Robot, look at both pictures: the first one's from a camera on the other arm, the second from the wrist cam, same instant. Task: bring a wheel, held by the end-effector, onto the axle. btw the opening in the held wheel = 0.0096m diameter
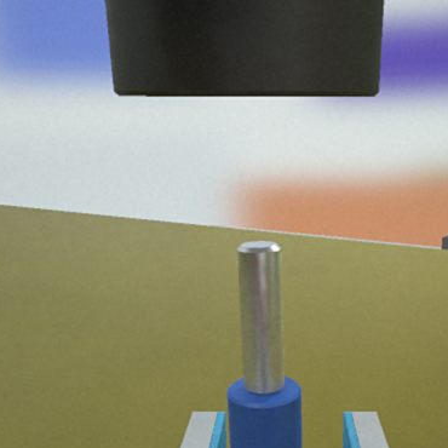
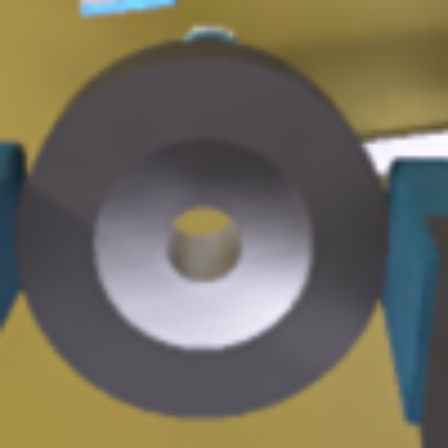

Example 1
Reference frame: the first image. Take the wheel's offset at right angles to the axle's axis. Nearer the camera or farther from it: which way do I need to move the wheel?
Farther from it.

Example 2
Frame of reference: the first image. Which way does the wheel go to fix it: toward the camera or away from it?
Away from the camera, 3.7 mm.

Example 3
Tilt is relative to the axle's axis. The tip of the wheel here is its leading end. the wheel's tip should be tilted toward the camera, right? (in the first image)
yes

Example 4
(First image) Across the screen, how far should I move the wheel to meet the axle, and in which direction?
1.0 mm to the right

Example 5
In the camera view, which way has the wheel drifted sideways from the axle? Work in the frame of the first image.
To the left

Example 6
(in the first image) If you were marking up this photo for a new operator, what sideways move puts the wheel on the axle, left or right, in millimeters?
Right, 1.0 mm
